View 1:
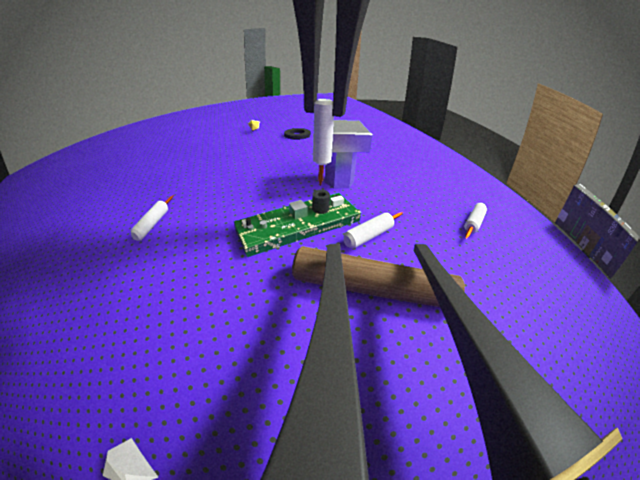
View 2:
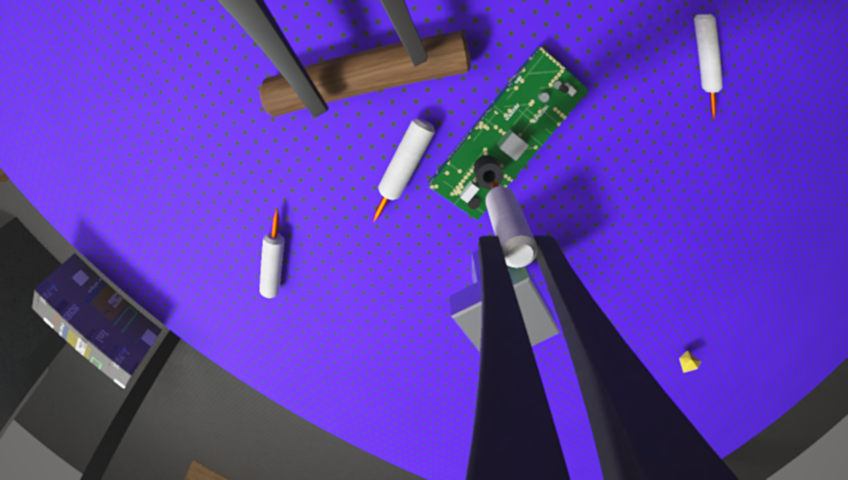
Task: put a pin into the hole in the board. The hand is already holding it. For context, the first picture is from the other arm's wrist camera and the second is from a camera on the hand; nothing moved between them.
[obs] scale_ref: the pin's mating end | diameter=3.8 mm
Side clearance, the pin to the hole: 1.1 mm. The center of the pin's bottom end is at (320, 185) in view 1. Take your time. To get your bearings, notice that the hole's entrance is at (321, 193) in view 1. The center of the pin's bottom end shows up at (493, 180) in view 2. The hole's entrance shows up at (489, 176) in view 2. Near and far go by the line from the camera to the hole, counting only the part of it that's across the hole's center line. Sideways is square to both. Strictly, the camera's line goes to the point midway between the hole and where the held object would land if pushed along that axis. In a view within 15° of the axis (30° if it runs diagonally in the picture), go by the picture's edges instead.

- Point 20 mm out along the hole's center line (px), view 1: (322, 168)
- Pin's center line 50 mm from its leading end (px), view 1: (323, 116)
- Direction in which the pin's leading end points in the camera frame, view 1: [-0.04, 0.78, 0.63]
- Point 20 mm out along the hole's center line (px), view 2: (496, 193)
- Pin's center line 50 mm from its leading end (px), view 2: (514, 238)
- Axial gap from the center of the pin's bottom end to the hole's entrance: 6.6 mm
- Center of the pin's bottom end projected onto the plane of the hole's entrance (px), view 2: (491, 175)
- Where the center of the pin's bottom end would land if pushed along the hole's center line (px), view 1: (320, 193)
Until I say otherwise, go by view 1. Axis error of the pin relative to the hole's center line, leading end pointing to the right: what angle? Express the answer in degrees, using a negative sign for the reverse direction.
-1
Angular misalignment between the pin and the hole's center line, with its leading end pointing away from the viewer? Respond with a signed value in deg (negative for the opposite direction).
-2
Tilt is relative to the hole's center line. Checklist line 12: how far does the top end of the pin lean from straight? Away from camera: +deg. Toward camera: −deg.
2°
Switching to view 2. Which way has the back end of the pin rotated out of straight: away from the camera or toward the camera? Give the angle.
Away from the camera, 2°
